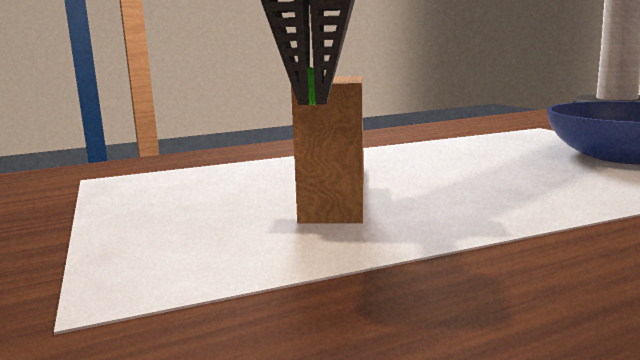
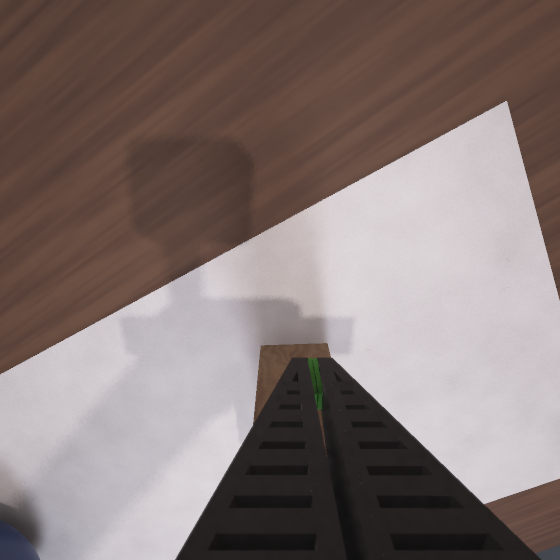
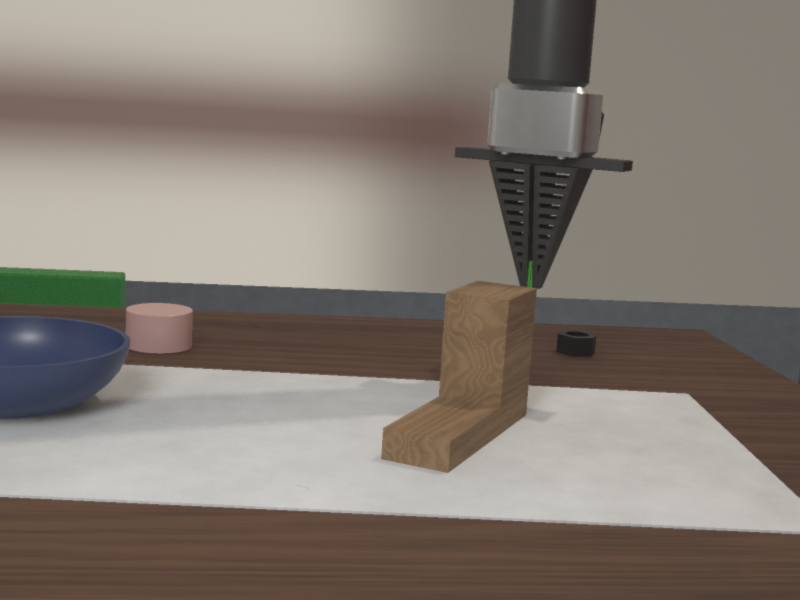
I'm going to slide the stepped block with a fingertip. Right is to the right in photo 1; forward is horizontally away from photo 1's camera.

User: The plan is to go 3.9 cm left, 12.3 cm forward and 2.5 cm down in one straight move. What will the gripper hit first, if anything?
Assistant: The stepped block
